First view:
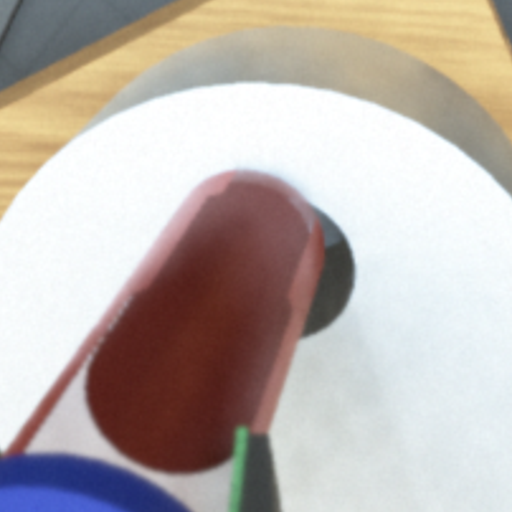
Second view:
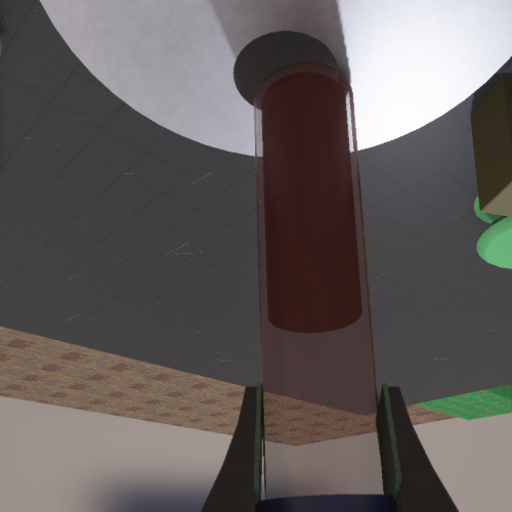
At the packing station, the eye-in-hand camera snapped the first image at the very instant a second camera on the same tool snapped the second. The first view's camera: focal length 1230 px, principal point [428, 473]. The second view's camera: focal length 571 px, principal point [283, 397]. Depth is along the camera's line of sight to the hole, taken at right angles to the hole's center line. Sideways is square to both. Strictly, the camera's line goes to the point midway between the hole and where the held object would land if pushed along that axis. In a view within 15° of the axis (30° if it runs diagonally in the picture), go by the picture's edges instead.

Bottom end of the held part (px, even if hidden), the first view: [249, 242]
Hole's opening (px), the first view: [279, 270]
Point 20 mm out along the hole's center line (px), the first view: [265, 315]
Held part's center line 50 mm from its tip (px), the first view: [185, 371]
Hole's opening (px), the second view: [285, 76]
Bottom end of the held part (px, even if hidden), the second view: [303, 100]
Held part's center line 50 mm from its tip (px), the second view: [313, 282]
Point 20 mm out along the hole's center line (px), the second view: [285, 147]
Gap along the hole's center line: 0.19 cm
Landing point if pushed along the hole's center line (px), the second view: [303, 93]
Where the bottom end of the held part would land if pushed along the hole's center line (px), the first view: [250, 239]
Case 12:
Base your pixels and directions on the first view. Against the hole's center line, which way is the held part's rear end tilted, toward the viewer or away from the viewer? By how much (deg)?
Away, 0.8 degrees
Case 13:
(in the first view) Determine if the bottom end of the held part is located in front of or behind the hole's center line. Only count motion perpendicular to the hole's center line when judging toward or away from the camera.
In front
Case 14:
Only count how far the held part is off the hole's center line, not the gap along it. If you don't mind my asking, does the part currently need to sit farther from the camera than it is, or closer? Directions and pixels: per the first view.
farther
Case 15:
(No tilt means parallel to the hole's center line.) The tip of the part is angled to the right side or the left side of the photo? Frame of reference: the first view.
It is angled to the right side.
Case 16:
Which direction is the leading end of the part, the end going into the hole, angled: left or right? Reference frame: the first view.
right
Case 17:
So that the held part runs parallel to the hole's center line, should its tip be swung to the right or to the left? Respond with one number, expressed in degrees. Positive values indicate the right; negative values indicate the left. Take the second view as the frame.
2.1
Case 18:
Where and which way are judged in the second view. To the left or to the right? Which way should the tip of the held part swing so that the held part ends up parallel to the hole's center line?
Right
